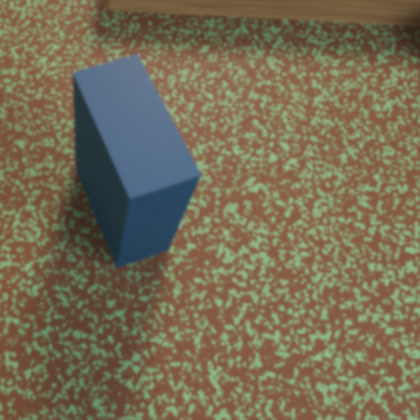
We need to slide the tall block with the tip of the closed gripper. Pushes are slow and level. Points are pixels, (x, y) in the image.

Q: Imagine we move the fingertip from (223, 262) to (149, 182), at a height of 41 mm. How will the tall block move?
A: It slides along with almost no turn.
